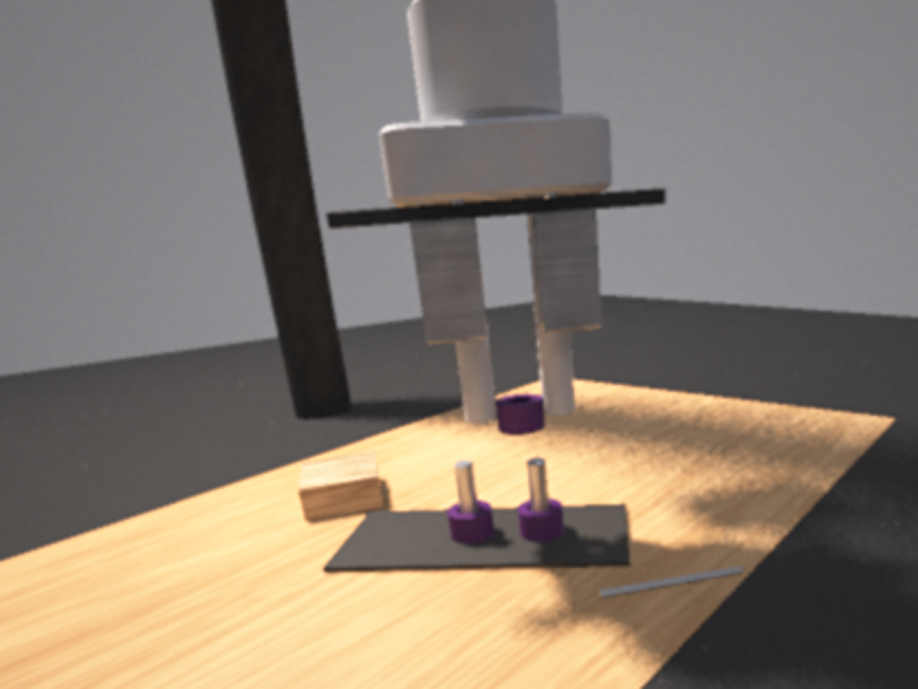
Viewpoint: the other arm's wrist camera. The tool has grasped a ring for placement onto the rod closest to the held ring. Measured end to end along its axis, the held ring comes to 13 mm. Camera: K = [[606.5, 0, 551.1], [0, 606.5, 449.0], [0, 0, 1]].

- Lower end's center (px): (521, 428)
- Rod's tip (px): (535, 459)
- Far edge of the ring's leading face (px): (521, 421)
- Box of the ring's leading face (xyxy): [498, 421, 545, 435]
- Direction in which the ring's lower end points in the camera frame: [0.07, 0.94, 0.34]
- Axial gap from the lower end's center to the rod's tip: 15.8 mm
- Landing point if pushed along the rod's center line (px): (525, 461)
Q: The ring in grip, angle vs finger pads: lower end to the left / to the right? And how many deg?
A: 0.0°
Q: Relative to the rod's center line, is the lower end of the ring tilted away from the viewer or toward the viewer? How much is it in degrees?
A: 0.0°
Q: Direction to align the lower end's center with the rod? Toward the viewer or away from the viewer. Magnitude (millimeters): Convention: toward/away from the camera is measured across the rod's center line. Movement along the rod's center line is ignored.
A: Can't tell exactly from this view: probably between 5.0 mm toward and 7.0 mm away. I'd look again from closer, or from another side.
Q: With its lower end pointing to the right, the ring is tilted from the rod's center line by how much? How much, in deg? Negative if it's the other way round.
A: 0.0
